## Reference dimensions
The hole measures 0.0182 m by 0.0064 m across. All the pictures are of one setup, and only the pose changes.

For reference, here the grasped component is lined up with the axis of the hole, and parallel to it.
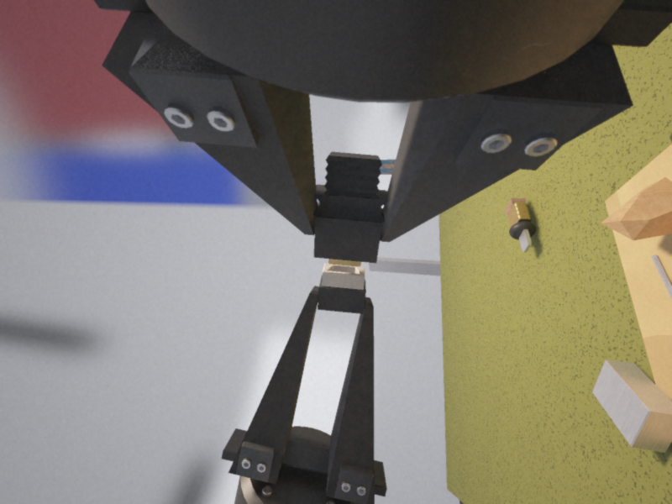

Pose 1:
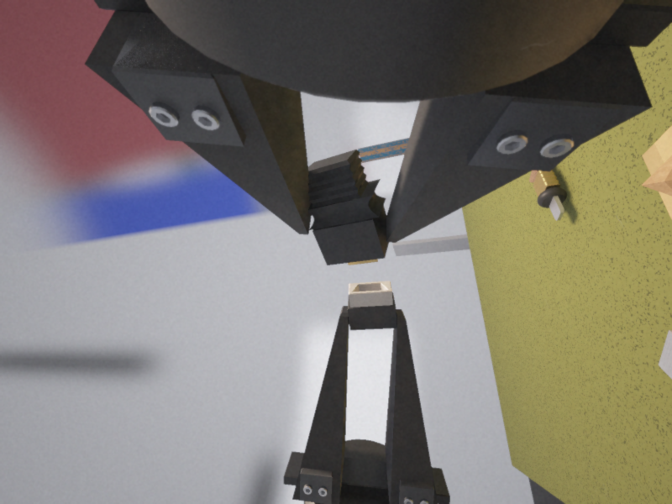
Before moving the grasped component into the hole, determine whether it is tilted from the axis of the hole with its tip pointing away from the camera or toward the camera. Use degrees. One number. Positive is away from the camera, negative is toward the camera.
2.5
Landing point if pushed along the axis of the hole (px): (366,279)

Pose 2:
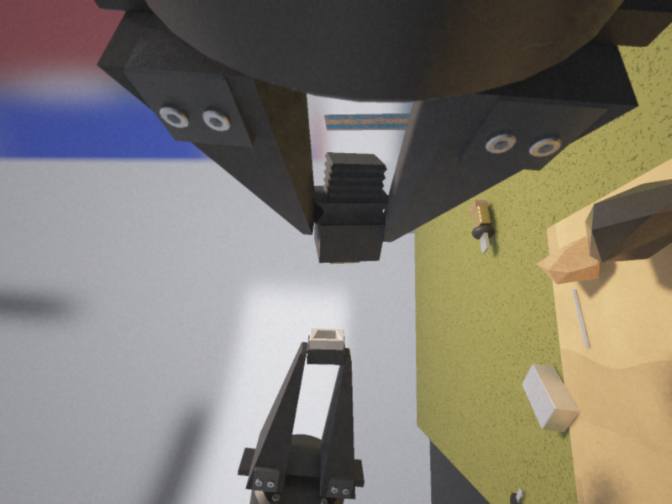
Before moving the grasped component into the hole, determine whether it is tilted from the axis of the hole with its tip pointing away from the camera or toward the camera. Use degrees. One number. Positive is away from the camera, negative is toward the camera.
-0.4
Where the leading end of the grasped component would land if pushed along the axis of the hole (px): (335,335)

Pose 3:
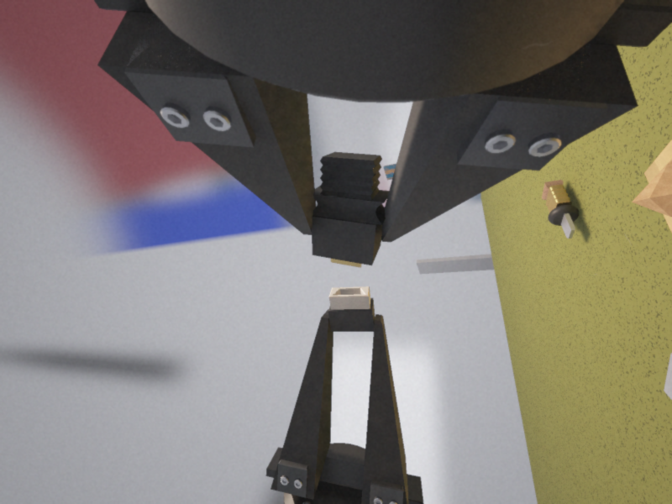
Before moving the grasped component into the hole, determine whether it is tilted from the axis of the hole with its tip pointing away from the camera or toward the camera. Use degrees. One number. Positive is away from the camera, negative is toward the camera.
4.3
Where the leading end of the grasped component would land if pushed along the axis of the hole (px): (351,294)

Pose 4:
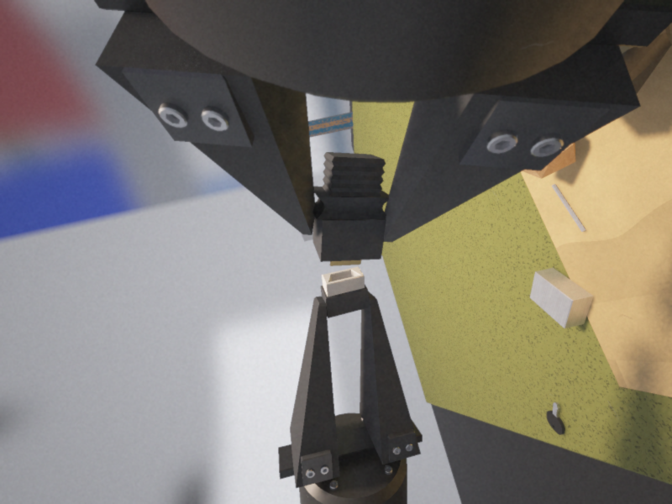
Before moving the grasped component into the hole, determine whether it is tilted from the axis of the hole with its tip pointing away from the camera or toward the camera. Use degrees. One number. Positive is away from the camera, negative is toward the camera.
-6.2
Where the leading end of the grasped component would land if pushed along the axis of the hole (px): (345,280)

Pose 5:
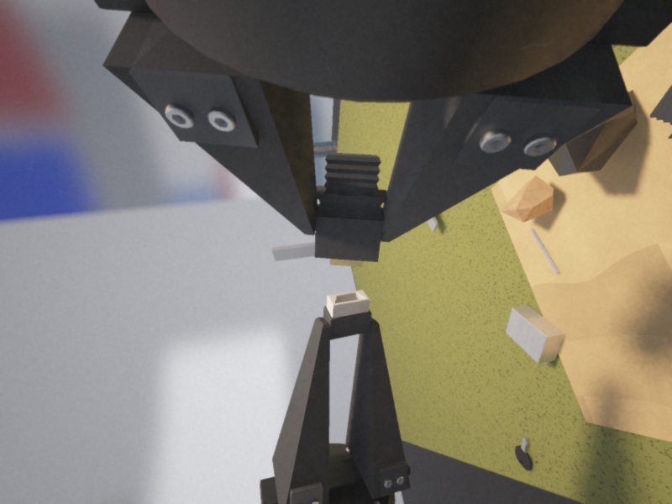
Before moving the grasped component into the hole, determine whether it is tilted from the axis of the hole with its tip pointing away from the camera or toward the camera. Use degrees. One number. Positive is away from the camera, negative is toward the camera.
-4.0
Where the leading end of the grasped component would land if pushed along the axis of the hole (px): (343,299)
